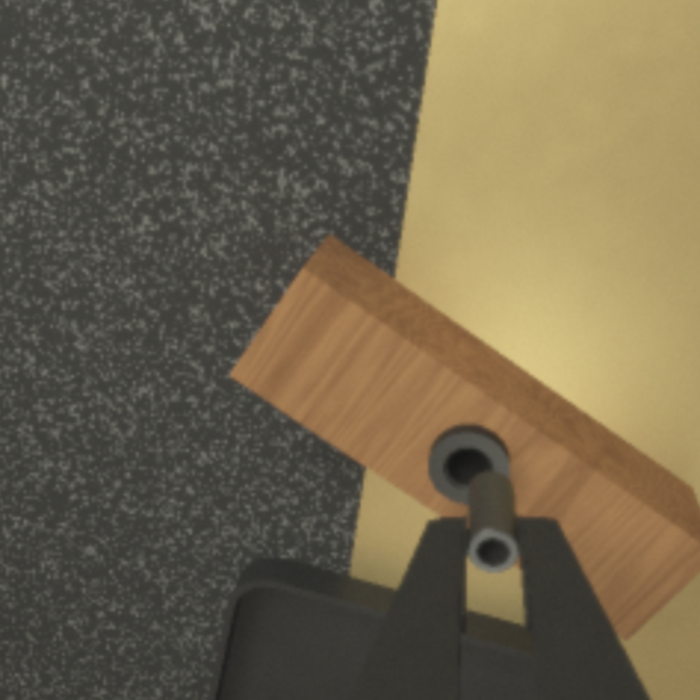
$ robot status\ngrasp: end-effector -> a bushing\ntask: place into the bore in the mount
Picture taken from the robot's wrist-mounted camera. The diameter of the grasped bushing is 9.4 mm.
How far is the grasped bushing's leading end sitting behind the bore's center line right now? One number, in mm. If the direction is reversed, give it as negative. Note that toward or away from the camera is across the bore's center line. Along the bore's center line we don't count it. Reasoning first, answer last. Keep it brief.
Tip at (491, 491), bore at (468, 469)
Gap along the axis ≈ 24.6 mm
Pushed straight in, it lands at (493, 431)
Its miss has a component of 39.5 px toward the viewer
Scale that way ≈ 3.77 px/mm
Offset = 39.5 / 3.77 = 10.5 mm
Final answer: -10.5

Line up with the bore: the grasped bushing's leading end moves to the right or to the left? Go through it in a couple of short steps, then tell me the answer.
Tip at (491, 491), bore at (468, 469)
Gap along the axis ≈ 24.6 mm
Pushed straight in, it lands at (493, 431)
Its miss has a component of 22.2 px to the right
Scale that way ≈ 4.31 px/mm
Offset = 22.2 / 4.31 = 5.2 mm
Final answer: left
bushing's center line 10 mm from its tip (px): (492, 520)
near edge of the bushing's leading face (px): (492, 471)
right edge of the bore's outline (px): (490, 471)
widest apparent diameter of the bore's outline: 43 px
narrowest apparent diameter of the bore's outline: 37 px
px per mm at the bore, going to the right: 4.3
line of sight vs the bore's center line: 32°
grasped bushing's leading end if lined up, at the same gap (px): (463, 532)
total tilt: 2°
